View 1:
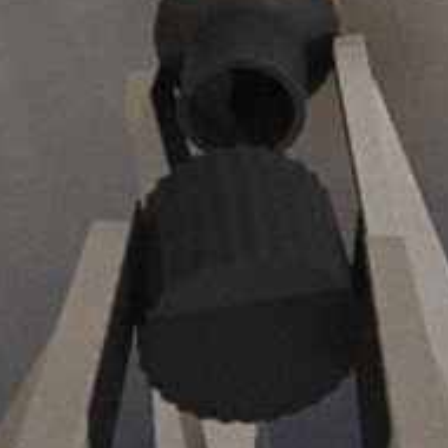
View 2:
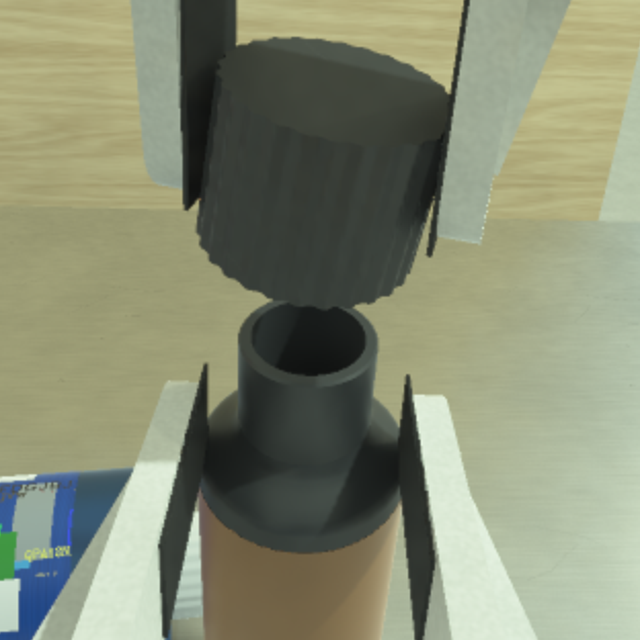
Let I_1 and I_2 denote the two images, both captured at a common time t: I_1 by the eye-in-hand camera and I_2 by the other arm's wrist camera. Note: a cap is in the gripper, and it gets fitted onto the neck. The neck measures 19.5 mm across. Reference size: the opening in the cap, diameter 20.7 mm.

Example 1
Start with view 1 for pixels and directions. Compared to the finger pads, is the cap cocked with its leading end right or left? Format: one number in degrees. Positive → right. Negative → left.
-8

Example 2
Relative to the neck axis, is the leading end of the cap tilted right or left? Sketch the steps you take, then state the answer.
Leading end at (235, 226)
20 mm back along its center line: (253, 343)
If it were straight, that would be at (228, 344)
The difference has a component of 25.2 px right
At about 8.79 px/mm, that's 25.2 / 8.79 = 2.9 mm
Its back end leans asin(2.9 / 20) = 8° that way, so its leading end points left
=> left

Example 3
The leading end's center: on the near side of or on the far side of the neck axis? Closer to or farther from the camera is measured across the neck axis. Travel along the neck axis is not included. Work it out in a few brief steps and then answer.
View 1: leading end at (235, 226), neck at (241, 113)
View 2: leading end at (305, 237), neck at (308, 336)
Let g be the gap along the axis, d the offset away from view 1's camera, and s the offset to the right in view 1
s ≈ 0.3 mm
In view 1 it looks 15.0 mm out along the axis: 0.56 g + 0.83 d = 15.0
In view 2 it looks 11.7 mm out along the axis: 0.77 g - 0.62 d - 0.17 s = 11.7
Solving: g = 19.3 mm, d = 5.0 mm
=> far side
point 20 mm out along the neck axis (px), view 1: (235, 199)
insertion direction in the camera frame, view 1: [0.04, -0.45, 0.89]
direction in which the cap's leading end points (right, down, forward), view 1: [-0.10, -0.45, 0.89]
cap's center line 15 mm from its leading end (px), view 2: (330, 128)
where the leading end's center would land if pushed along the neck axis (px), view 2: (299, 359)
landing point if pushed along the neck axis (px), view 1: (241, 140)

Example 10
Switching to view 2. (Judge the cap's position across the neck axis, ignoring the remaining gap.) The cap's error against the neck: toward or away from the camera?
Toward
